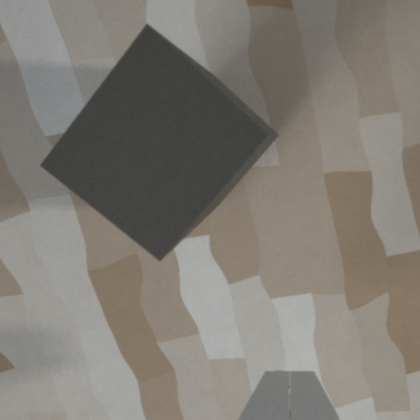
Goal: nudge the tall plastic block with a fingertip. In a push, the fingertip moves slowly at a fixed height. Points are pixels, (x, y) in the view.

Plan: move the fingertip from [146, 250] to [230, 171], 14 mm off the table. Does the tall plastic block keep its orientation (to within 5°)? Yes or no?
No
